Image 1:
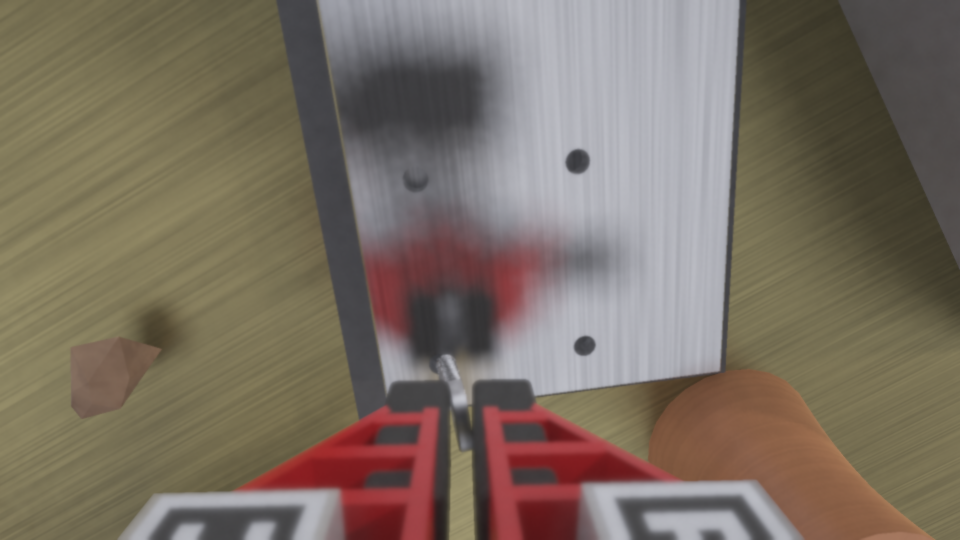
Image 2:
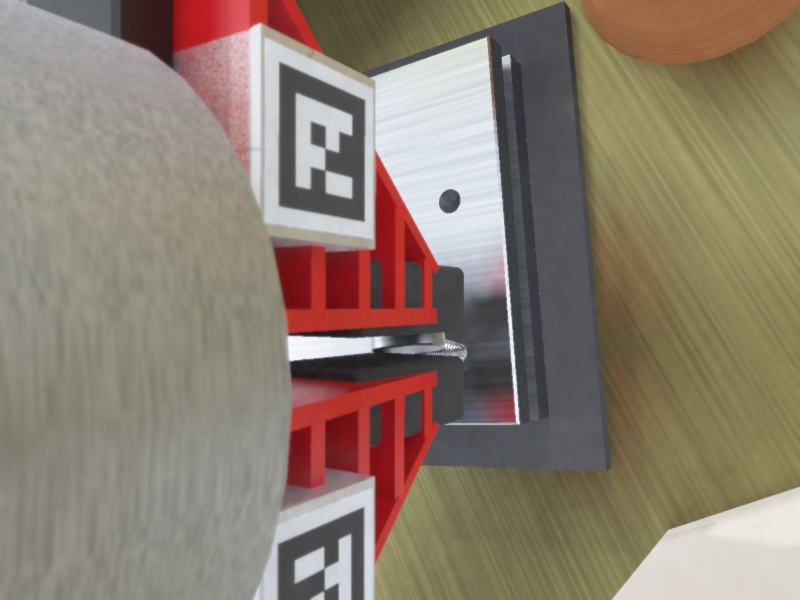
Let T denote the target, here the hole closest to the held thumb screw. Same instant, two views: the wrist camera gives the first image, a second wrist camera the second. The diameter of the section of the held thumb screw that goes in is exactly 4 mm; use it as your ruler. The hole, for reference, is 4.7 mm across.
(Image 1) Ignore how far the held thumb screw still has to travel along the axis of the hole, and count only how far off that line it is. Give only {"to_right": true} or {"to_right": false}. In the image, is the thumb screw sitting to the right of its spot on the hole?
{"to_right": true}
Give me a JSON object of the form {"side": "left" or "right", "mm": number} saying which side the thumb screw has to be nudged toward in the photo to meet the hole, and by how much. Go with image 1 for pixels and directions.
{"side": "left", "mm": 1}
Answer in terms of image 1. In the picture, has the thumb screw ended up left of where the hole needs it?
No
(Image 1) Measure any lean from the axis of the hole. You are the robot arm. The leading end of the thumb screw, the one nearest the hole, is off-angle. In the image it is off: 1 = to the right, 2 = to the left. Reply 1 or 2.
2
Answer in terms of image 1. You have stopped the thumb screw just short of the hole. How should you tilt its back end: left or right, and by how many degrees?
Left, 6°
